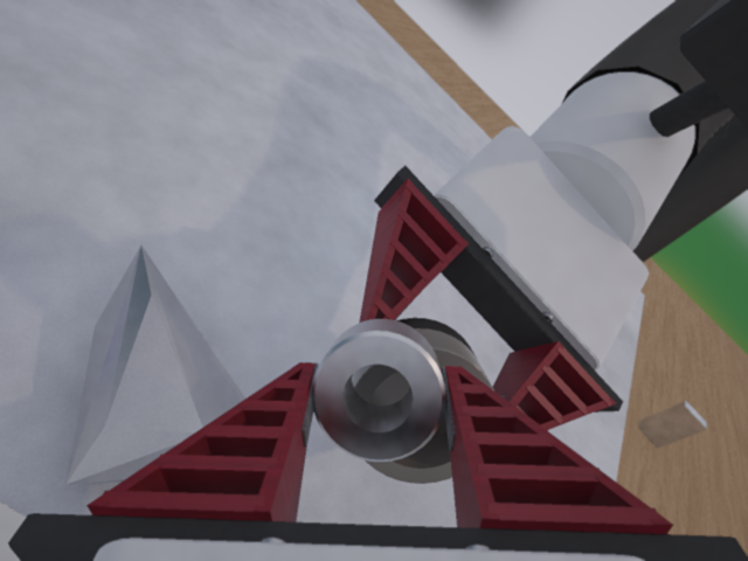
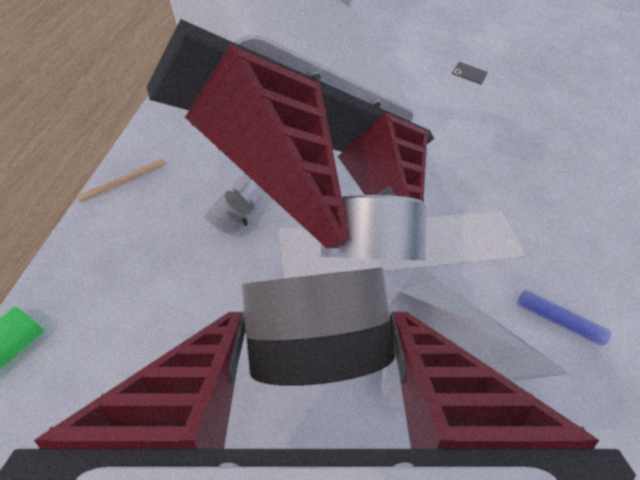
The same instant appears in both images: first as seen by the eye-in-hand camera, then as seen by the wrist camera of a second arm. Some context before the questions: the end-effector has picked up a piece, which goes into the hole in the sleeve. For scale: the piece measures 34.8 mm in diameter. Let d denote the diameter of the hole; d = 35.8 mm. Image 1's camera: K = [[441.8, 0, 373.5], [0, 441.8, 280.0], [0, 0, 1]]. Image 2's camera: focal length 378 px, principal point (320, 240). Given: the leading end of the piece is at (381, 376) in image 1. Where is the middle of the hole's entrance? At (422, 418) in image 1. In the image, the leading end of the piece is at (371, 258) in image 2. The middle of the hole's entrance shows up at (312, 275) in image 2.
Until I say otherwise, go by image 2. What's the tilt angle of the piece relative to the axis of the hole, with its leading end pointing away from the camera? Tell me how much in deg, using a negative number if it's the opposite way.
2
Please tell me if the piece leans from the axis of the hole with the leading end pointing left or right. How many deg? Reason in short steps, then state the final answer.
Leading end at (371, 258)
10 mm back along its center line: (372, 229)
If it were straight, that would be at (368, 229)
The difference has a component of 4.5 px right
At about 2.97 px/mm, that's 4.5 / 2.97 = 1.5 mm
Its rear end leans asin(1.5 / 10) = 9° that way, so its leading end points left
So: Left, 9°
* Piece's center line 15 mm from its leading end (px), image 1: (378, 393)
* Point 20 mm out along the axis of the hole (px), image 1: (430, 458)
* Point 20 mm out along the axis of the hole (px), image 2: (306, 217)
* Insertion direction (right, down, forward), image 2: [0.11, 0.99, -0.09]
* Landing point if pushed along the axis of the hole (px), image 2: (373, 268)
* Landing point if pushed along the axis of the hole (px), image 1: (381, 371)
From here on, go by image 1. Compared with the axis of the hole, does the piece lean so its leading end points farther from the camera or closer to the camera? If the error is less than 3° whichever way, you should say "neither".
Farther
